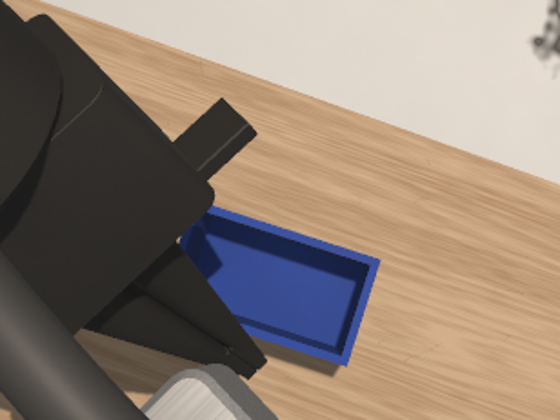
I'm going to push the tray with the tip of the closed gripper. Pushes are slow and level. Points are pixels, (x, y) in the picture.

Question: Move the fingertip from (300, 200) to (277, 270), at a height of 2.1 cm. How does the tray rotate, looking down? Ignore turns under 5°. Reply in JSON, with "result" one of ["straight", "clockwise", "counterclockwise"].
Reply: {"result": "straight"}
